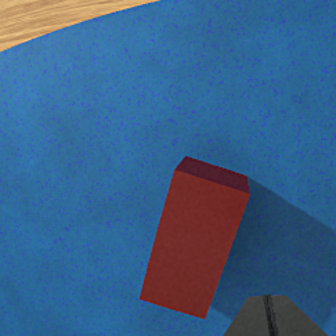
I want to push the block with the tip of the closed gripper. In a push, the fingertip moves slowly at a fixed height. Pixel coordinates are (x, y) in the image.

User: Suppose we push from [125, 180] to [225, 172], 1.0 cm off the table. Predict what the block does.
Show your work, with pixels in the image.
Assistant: In the image, it goes mostly right.
The center of mass is at [194, 235]. Projected to the push's height, it's at [196, 228].
The push's line passes above the center of mass.
Pushing right, above the center of mass, turns it clockwise.
Answer: It slides, and turns clockwise by about 40° (seen from above).
